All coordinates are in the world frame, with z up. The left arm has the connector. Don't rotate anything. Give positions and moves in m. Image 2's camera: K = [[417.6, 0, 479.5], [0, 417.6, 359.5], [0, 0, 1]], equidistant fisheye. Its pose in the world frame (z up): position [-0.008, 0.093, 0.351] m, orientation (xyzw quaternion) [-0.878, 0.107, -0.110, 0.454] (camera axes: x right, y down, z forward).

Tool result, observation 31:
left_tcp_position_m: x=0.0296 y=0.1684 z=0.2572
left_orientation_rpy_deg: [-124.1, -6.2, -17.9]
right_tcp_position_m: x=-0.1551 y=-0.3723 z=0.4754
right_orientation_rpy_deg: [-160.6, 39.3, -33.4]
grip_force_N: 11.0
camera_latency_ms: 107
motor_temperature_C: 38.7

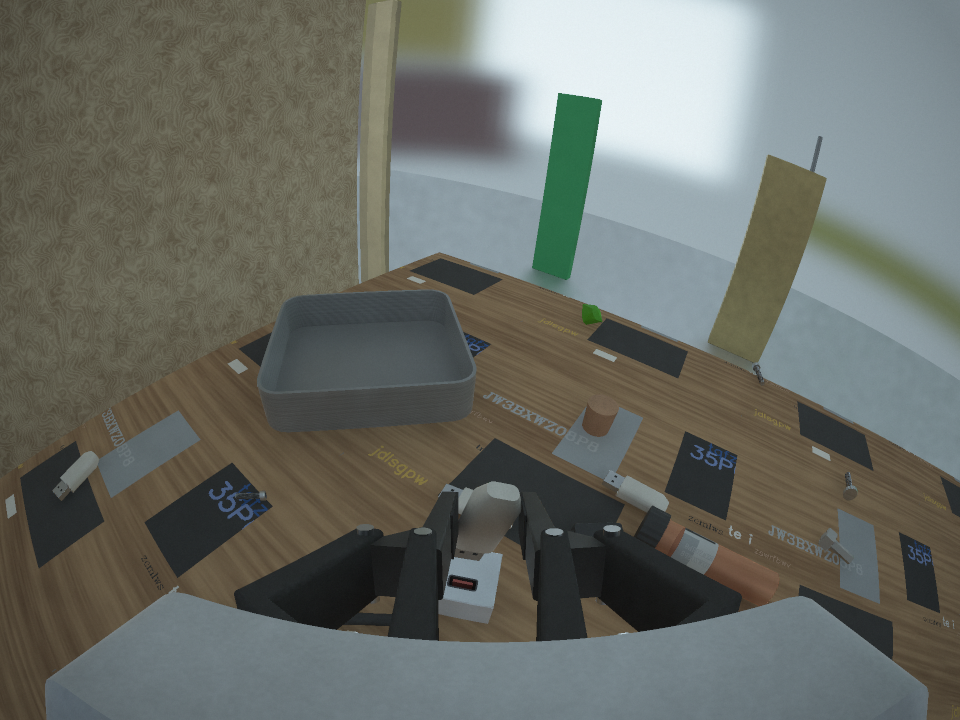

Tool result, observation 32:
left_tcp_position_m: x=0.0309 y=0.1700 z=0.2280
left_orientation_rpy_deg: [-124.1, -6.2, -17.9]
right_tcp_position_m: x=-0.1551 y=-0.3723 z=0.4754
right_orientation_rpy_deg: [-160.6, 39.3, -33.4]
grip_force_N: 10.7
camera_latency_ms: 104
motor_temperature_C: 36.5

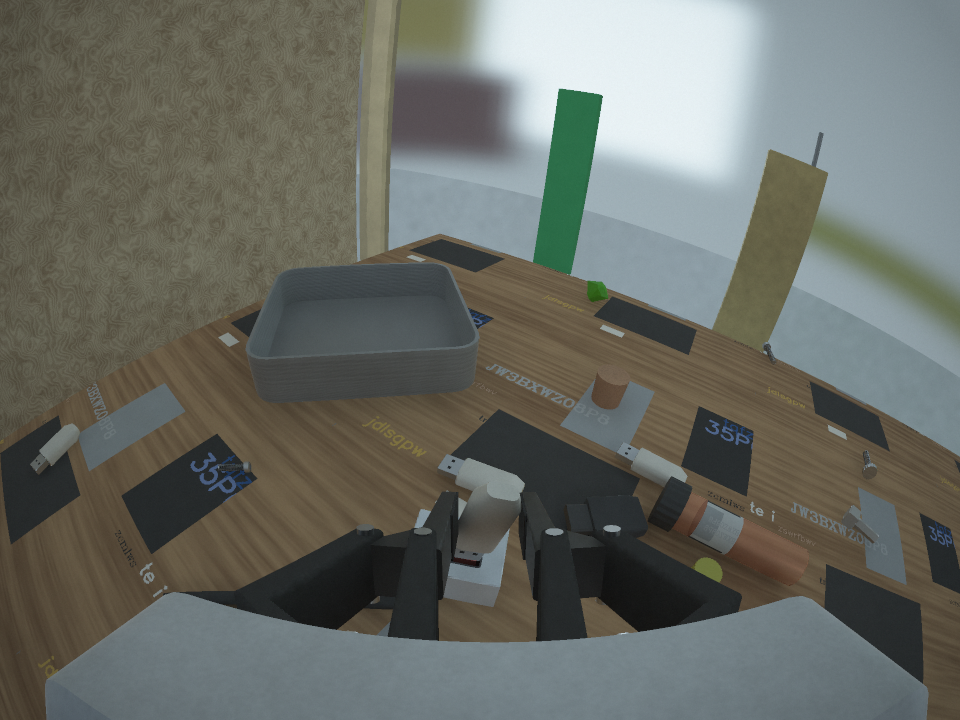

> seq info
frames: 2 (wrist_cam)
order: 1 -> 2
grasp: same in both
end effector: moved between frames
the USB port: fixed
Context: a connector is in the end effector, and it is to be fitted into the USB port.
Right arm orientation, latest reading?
[-160.6, 39.3, -33.4]
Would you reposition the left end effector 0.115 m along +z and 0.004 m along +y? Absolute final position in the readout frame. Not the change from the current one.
x=0.0309 y=0.1740 z=0.3430
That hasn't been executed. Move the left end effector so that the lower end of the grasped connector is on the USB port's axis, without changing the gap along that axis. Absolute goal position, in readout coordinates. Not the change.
x=0.0317 y=0.1715 z=0.2280
